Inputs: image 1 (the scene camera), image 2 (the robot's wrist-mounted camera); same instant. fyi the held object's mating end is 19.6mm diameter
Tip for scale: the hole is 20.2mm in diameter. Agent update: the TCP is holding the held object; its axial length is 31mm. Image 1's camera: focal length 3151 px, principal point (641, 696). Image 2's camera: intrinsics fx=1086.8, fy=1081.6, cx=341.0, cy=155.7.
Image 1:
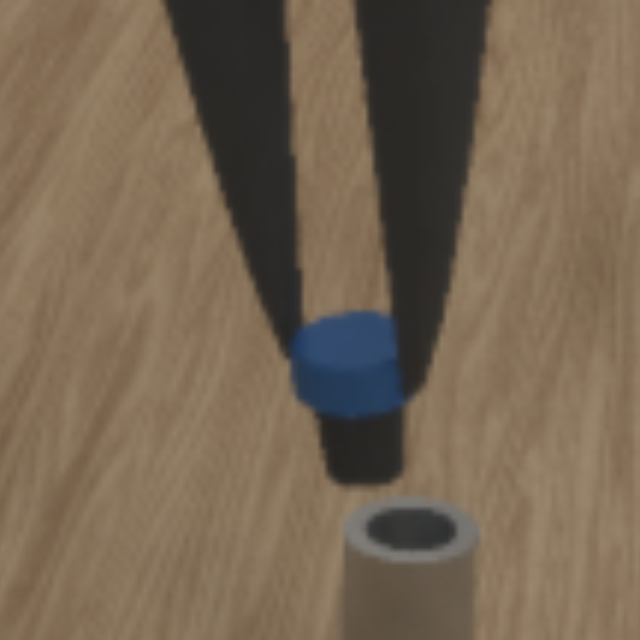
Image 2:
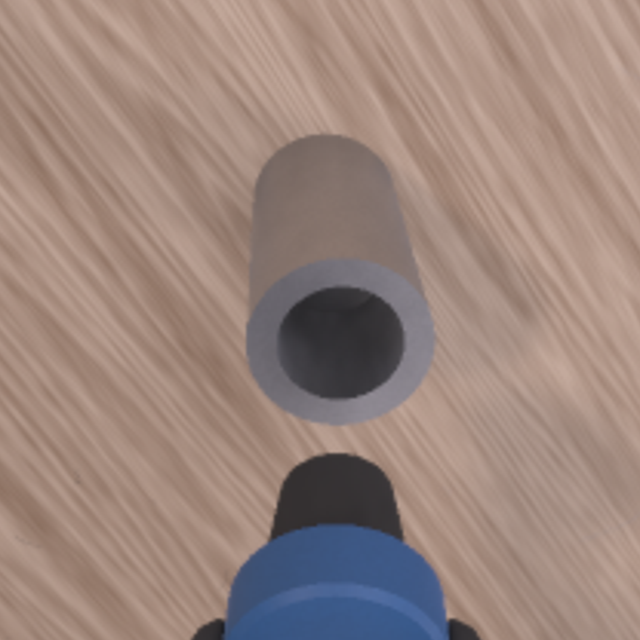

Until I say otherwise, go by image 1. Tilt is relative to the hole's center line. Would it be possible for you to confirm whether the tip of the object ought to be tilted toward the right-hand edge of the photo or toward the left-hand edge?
It ought to be tilted toward the left-hand edge.
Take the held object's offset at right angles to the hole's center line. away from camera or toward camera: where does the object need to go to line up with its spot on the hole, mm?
away from camera, 10 mm
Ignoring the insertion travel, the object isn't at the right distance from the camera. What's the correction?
Move it farther from the camera.
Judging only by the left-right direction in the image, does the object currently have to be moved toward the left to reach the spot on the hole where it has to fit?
No
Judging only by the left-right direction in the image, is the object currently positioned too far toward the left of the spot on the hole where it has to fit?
Yes
